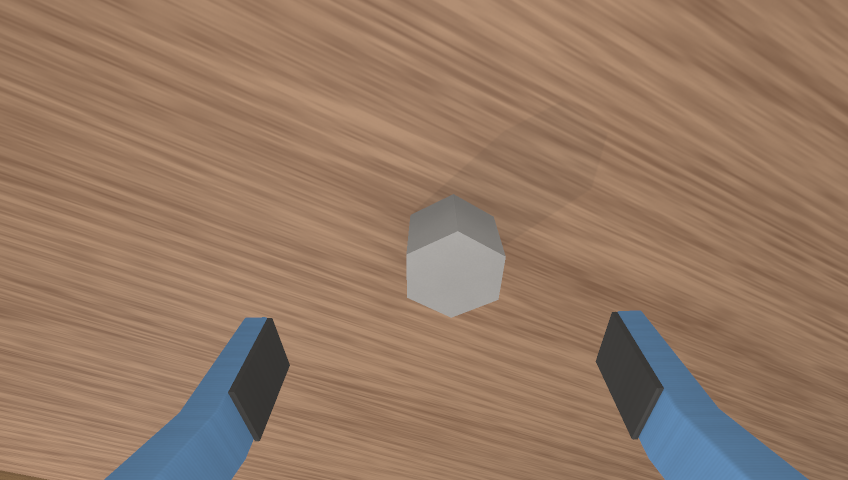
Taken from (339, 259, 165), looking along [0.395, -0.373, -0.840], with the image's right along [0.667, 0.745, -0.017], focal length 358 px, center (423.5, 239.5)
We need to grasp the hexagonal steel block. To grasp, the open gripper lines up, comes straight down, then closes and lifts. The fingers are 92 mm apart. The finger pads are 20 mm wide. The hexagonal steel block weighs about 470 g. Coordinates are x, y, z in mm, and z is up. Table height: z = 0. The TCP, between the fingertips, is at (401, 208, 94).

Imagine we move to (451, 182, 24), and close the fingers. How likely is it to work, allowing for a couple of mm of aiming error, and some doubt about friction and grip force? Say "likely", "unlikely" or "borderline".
unlikely

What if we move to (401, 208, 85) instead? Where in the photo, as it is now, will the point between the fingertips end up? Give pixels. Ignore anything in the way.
(439, 316)

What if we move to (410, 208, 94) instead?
(460, 356)
